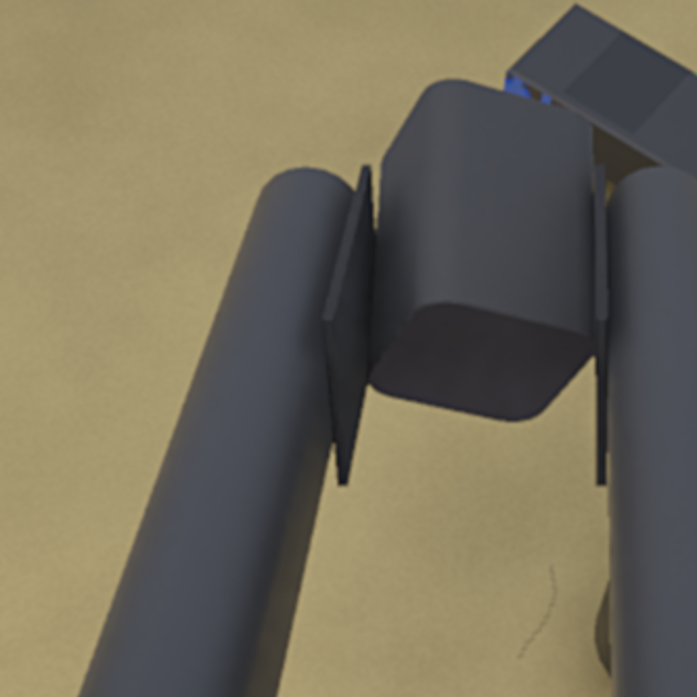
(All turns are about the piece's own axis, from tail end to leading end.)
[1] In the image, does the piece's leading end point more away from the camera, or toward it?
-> Away
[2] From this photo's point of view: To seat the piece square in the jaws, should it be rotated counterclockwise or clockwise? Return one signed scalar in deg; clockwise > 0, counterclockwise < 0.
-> -25.5
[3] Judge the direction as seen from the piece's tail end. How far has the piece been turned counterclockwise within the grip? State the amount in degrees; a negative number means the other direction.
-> -25.5
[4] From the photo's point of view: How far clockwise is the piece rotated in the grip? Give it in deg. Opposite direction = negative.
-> 25.5
